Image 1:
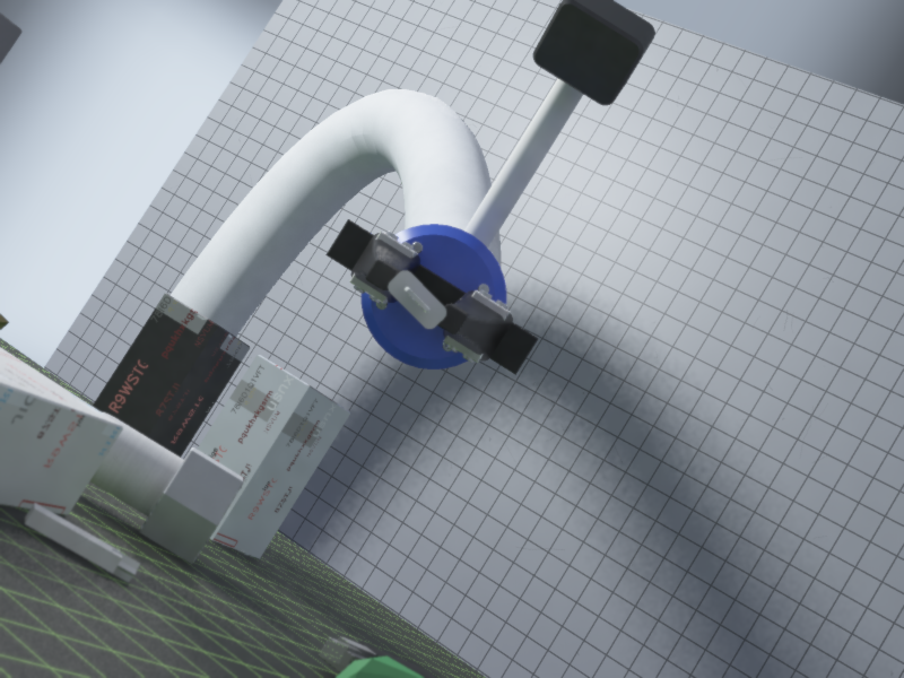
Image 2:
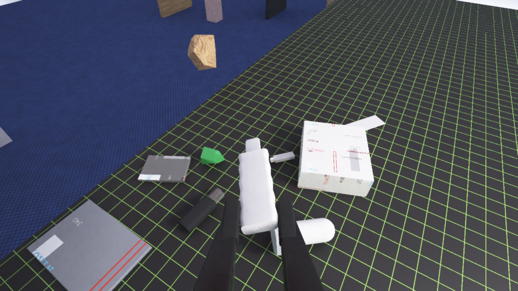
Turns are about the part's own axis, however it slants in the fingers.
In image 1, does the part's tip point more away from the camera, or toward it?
Toward
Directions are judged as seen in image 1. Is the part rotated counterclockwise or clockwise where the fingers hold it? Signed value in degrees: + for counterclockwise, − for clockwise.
-13
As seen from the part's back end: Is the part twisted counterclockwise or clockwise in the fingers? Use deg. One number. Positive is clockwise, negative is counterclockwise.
-13
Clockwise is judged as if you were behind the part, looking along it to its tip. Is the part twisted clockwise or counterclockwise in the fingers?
Counterclockwise
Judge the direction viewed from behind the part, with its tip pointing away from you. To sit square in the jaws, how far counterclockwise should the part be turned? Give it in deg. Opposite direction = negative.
-13
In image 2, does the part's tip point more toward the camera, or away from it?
Away
